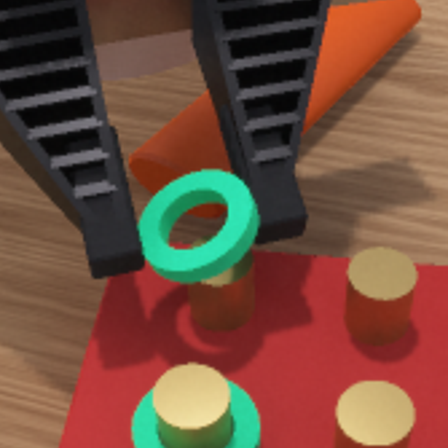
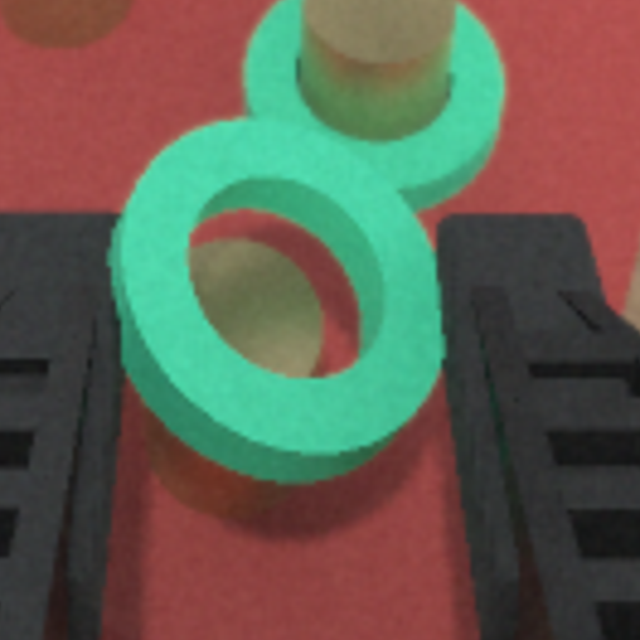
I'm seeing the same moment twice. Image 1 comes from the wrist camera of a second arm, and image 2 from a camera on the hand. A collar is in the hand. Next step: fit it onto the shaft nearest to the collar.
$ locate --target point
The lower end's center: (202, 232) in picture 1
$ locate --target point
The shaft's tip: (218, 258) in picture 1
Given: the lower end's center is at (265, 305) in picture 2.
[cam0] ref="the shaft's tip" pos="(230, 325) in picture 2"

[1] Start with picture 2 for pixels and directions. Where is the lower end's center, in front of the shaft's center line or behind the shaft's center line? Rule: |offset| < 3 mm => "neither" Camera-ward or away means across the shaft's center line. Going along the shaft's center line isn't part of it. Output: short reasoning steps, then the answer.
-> Picture 2: lower end at (265, 305), shaft at (230, 325)
Picture 1: lower end at (202, 232), shaft at (218, 258)
Let g be the gap along the axis, d the offset away from picture 2's camera, and s the offset to the right in picture 2
s ≈ 2.5 mm
In picture 2 it looks 1.2 mm out along the axis: 0.48 g + 0.87 d - 0.02 s = 1.2
In picture 1 it looks 5.2 mm out along the axis: 0.66 g - 0.73 d - 0.15 s = 5.2
Solving: g = 6.2 mm, d = -2.0 mm
Answer: neither

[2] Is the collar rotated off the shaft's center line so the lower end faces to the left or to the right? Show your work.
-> Lower end at (265, 305)
10 mm back along its center line: (319, 225)
If it were straight, that would be at (267, 220)
The difference has a component of 52.4 px to the right
At about 15.74 px/mm, that's 52.4 / 15.74 = 3.3 mm
Its top leans asin(3.3 / 10) = 19° that way, so its lower end points to the left
Answer: left

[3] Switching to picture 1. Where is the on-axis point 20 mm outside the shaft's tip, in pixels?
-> (213, 182)

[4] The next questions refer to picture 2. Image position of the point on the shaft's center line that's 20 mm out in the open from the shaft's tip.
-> (228, 155)

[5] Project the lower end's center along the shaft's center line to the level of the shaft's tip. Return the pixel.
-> (265, 353)

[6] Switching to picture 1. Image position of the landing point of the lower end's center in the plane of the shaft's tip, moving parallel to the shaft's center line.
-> (203, 254)

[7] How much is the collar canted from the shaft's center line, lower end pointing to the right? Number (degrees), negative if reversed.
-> 19

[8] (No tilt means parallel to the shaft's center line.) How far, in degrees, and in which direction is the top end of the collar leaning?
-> 19° to the left

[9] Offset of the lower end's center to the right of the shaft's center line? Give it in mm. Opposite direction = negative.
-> -2.8

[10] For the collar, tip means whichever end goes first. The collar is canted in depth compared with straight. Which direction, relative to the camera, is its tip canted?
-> Away from the camera

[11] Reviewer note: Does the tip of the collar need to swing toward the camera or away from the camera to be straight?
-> The tip needs to swing 4° toward the camera.
